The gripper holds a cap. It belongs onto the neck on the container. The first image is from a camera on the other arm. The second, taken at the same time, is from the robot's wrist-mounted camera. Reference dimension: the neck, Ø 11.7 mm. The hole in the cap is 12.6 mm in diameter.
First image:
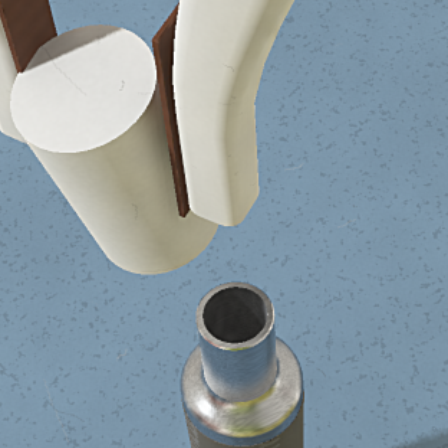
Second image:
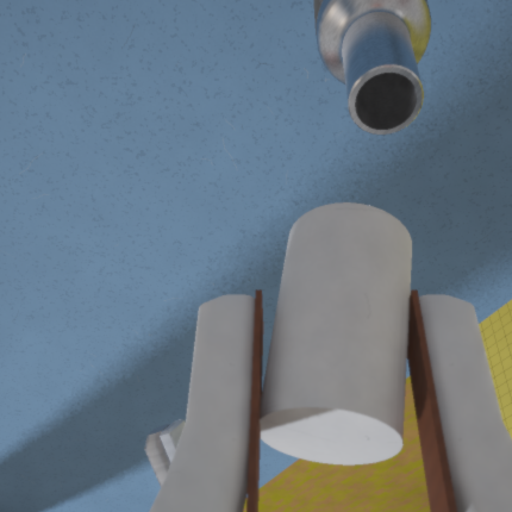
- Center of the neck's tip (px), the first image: [235, 314]
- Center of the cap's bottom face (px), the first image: [159, 217]
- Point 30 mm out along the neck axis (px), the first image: [223, 196]
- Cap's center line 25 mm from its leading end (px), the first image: [92, 103]
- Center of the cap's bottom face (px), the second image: [349, 244]
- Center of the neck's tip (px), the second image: [385, 102]
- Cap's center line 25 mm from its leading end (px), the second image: [331, 413]
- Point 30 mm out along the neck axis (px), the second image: [409, 232]
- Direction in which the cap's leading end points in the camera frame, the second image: [0.14, -0.87, 0.48]
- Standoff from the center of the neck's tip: 27.0 mm
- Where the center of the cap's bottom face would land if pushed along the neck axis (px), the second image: [339, 130]
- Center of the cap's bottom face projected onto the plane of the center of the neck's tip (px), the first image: [178, 321]
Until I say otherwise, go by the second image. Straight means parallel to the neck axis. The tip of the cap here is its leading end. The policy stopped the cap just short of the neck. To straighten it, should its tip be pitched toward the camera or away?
Its tip should be pitched away from the camera.
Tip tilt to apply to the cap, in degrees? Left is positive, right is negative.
+9.4°
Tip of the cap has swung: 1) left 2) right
2
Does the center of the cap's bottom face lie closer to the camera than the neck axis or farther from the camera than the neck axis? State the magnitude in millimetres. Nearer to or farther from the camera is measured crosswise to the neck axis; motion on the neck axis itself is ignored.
Farther, 3.2 mm
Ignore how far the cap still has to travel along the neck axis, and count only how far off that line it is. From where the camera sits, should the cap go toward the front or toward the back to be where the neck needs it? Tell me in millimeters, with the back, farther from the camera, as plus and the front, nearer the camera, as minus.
-3.2 mm
